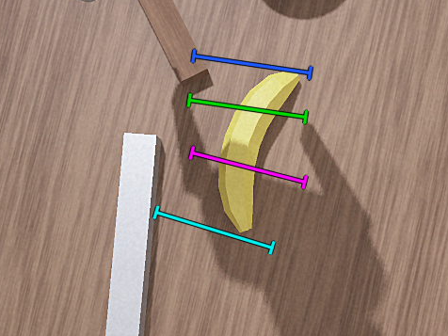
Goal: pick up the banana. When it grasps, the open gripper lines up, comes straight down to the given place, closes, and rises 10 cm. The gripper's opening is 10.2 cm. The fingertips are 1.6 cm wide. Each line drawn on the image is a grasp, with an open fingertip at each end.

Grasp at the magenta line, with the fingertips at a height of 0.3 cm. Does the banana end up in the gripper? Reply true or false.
true
